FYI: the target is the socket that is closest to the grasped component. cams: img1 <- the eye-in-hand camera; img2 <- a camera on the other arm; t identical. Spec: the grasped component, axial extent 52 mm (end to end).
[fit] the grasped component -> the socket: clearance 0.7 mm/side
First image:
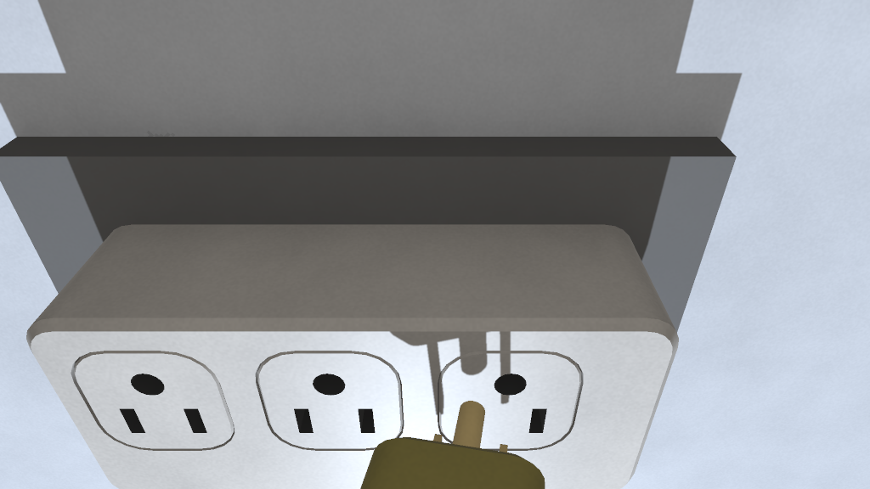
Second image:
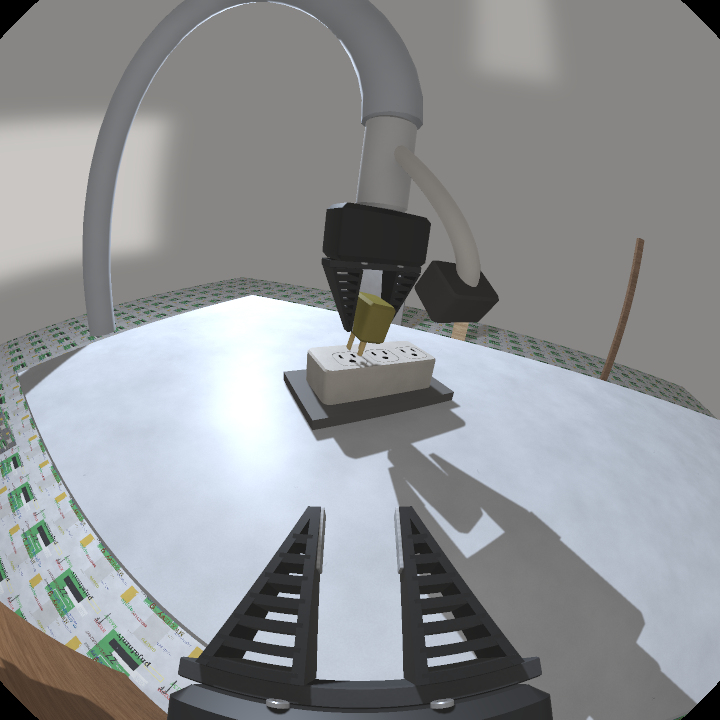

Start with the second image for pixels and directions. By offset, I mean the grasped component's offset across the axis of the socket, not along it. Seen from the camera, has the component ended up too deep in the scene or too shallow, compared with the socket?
Too deep

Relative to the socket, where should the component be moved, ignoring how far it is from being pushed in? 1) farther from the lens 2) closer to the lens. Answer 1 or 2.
2
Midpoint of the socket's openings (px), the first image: [508, 404]
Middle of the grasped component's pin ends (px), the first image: [471, 430]
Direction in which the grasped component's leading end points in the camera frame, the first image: [0.18, -0.47, 0.86]
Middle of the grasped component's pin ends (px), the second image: [356, 352]
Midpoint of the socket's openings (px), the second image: [349, 358]
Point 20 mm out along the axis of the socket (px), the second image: [351, 337]
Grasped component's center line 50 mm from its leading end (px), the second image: [375, 300]
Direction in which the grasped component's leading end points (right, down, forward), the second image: [-0.32, 0.87, 0.38]
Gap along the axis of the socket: 4.8 mm
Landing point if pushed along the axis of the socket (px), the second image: [355, 357]
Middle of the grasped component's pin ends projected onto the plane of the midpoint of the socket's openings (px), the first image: [470, 410]

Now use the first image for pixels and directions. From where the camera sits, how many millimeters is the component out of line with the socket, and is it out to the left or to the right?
7.5 mm, to the left
